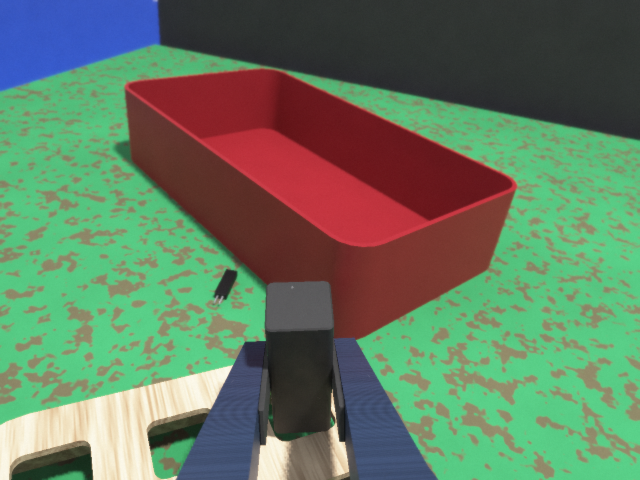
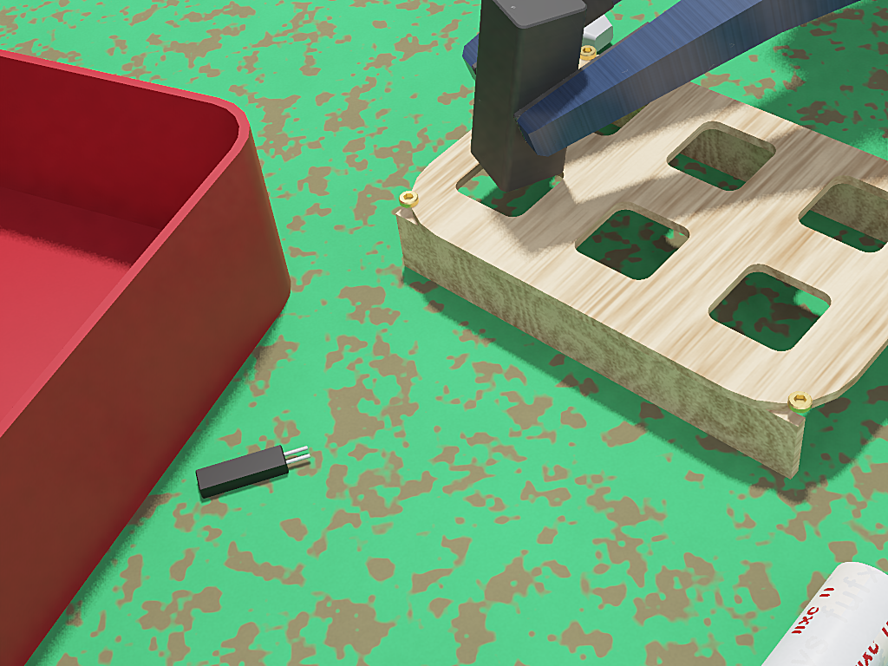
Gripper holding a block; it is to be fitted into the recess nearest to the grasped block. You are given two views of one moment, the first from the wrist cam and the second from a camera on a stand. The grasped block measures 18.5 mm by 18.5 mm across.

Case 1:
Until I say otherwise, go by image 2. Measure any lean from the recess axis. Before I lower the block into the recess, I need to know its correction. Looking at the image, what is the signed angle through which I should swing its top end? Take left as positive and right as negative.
8°

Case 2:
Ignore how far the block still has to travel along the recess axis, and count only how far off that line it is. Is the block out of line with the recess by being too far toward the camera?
No

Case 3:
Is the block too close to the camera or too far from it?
Too far

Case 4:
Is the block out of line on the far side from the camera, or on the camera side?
On the far side from the camera, 2.2 mm.

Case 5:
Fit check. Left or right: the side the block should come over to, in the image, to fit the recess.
Left

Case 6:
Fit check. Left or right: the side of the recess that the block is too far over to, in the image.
Right

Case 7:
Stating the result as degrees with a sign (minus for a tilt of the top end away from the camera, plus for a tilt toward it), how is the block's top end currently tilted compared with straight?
+3°

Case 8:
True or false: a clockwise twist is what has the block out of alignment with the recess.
True

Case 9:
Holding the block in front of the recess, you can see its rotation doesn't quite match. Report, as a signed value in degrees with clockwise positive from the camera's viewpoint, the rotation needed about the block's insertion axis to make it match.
-20 degrees
